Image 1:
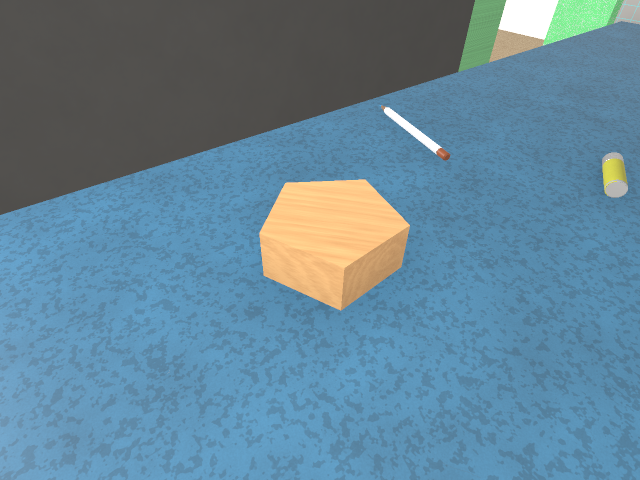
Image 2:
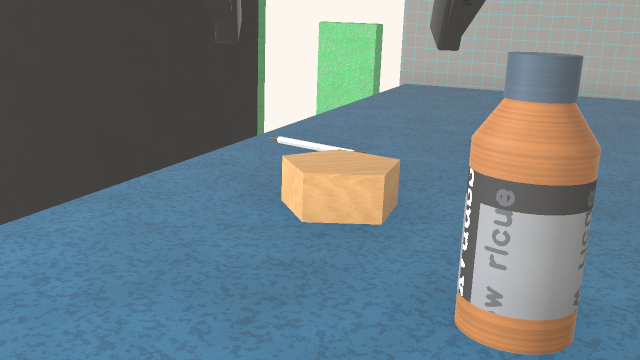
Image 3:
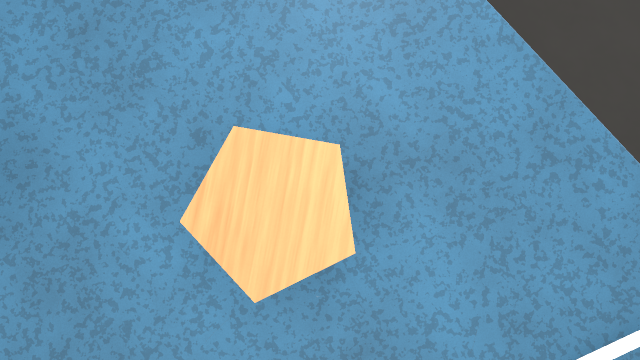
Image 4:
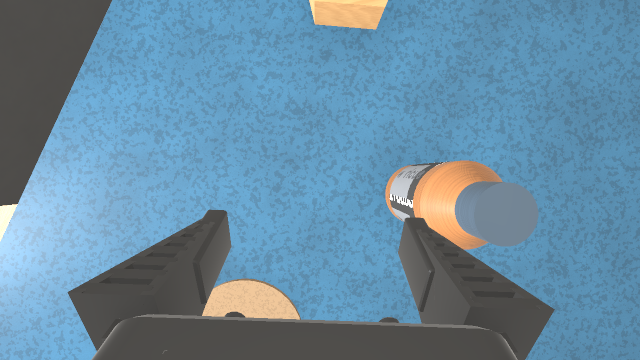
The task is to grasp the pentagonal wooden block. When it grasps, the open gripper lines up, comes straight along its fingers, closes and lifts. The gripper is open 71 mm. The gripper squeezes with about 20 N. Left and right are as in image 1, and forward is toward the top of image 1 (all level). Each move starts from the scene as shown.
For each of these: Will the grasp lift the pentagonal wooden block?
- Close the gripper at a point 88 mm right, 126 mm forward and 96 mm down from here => Yes.
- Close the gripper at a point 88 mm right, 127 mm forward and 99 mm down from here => Yes.
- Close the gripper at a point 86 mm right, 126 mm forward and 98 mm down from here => Yes.
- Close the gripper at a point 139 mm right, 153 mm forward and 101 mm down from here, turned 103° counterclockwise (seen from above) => No.
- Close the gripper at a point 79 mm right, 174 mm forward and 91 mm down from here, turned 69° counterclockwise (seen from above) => No.
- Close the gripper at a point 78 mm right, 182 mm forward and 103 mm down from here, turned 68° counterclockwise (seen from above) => No.
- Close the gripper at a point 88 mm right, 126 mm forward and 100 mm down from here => Yes.
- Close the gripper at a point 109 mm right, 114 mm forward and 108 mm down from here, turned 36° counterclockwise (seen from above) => No.
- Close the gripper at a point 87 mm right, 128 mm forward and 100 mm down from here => Yes.
